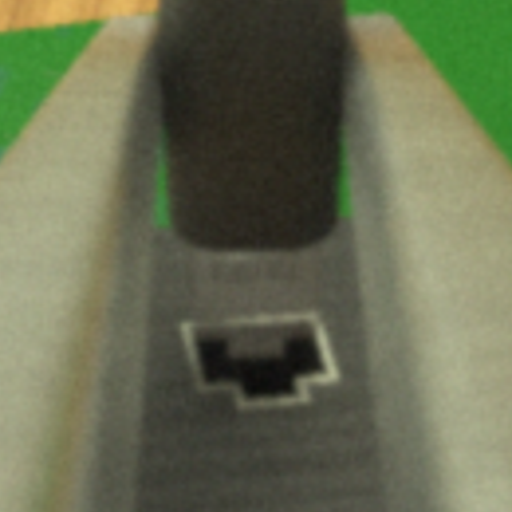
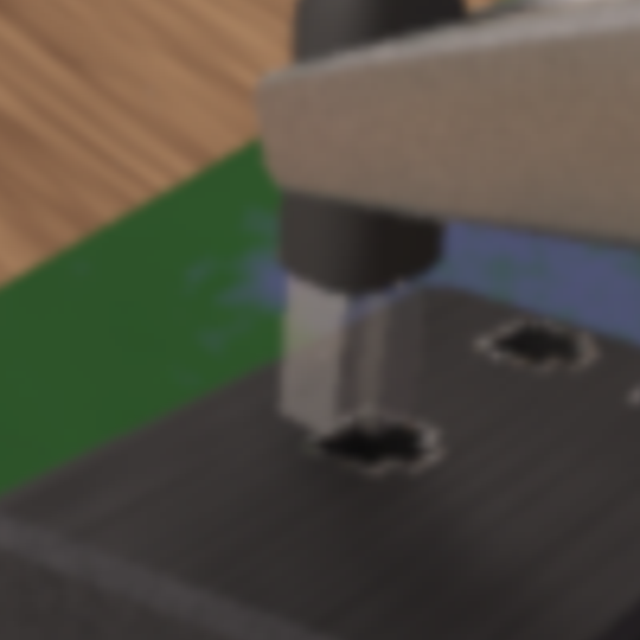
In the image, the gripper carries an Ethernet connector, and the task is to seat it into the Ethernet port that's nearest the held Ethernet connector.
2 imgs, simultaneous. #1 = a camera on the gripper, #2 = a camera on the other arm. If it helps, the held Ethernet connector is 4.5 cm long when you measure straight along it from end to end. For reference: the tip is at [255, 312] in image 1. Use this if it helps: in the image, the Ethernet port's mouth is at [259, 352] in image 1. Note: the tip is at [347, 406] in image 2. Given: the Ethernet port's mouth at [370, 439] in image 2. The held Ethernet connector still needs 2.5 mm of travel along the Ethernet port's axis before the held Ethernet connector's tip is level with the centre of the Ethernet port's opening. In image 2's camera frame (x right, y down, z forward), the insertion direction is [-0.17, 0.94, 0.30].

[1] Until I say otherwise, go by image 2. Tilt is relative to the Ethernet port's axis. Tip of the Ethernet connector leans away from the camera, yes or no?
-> Yes

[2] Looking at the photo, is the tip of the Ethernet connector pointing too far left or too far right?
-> It's pointing too far right.

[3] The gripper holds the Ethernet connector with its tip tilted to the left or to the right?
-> The tip is tilted to the right.

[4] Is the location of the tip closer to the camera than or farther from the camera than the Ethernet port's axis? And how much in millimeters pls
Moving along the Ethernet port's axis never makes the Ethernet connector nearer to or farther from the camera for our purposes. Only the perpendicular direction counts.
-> 1 mm farther

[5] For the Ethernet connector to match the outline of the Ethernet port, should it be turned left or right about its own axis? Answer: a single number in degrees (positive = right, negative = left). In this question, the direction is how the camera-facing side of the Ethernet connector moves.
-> 12

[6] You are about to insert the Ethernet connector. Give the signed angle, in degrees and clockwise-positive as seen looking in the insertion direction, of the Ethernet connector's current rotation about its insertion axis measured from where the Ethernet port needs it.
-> +12°
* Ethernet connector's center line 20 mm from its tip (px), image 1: [253, 166]
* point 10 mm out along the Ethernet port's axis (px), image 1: [273, 282]
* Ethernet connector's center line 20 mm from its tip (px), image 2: [364, 211]
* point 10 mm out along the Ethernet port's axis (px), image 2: [386, 340]
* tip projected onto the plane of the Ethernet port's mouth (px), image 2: [343, 431]
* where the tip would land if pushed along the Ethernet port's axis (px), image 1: [251, 329]

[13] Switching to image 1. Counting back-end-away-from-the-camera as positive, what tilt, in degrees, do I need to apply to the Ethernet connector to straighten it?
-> 3 degrees

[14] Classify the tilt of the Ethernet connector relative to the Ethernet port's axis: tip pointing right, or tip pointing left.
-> right
